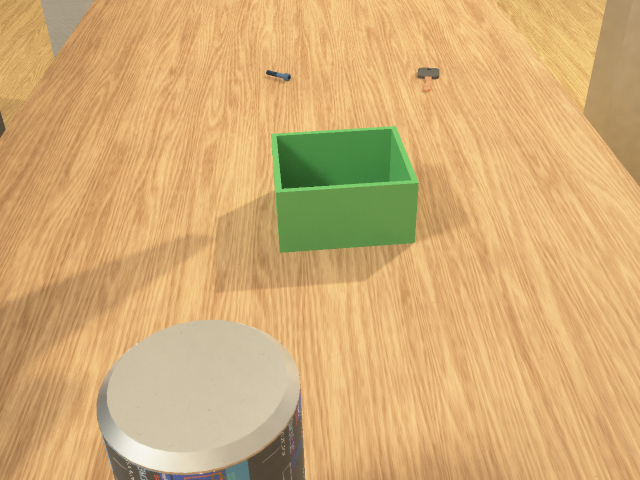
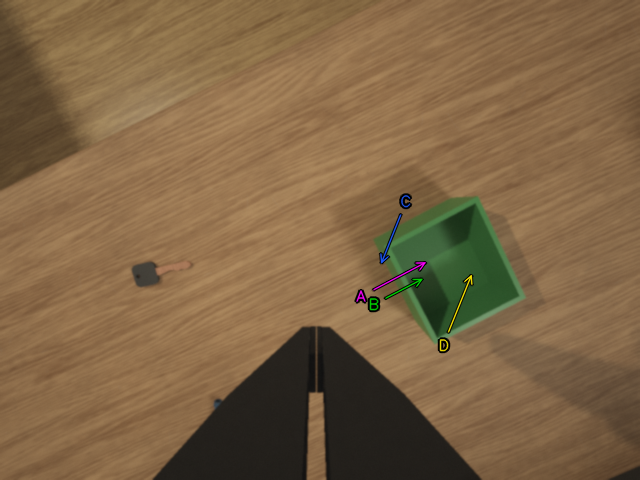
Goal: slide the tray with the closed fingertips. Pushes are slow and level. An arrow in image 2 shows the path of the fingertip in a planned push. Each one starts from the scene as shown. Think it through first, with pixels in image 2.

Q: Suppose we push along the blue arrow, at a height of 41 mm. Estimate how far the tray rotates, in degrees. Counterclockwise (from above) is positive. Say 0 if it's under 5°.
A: Center of mass: (441, 265)
Path: (400, 214) to (381, 262)
Looking along the push, its line passes 57 mm right of the center of mass.
Pushing on the right turns it counterclockwise.
Answer: 22

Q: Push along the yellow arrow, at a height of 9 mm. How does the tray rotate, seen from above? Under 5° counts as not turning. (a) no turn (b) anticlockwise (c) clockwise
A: Center of mass: (441, 265)
Path: (448, 332) to (471, 275)
Looking along the push, its line passes 35 mm right of the center of mass.
Pushing on the right turns it counterclockwise.
Answer: b
